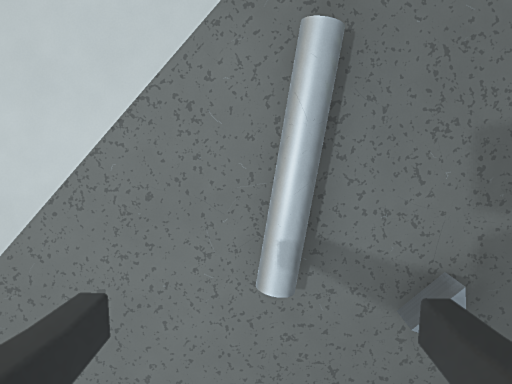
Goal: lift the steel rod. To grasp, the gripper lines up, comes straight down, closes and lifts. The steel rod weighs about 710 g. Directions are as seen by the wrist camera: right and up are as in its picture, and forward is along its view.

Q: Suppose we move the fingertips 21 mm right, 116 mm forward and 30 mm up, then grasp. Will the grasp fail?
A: Yes.

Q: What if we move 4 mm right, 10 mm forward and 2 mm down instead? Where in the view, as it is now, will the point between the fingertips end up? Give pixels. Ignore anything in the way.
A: [273, 312]

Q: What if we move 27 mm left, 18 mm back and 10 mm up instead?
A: [144, 303]

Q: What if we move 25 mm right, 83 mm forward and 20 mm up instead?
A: [307, 222]

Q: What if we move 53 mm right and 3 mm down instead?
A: [451, 331]

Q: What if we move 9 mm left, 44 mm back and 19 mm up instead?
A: [209, 298]

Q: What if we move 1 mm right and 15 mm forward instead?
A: [265, 302]
